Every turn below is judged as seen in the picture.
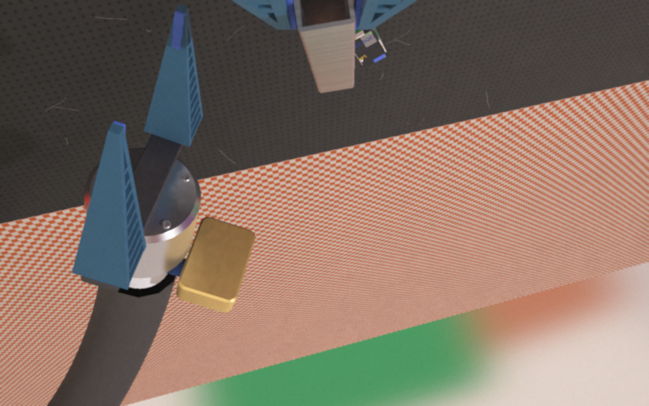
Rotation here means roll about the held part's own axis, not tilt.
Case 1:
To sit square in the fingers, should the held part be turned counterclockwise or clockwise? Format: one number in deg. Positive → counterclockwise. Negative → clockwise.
-9
